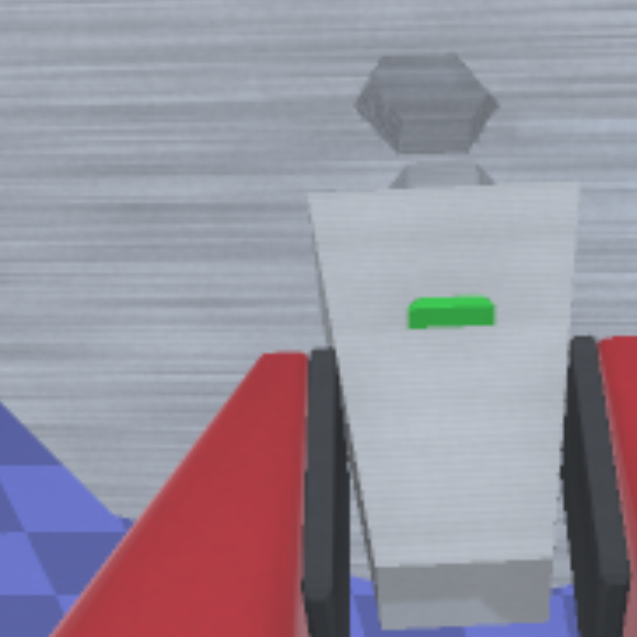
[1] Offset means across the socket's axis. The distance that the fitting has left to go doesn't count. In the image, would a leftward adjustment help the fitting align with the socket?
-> Yes
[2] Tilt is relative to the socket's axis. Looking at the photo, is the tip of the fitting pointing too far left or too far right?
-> It's pointing too far left.
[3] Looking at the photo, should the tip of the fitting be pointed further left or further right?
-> It should be pointed further right.
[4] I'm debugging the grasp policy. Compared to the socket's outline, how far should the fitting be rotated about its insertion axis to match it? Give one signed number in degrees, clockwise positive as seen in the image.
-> -5°
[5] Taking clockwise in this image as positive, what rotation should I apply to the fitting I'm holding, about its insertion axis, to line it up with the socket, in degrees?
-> -5°
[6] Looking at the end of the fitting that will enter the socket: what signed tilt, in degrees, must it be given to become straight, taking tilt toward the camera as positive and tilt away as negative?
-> -5°
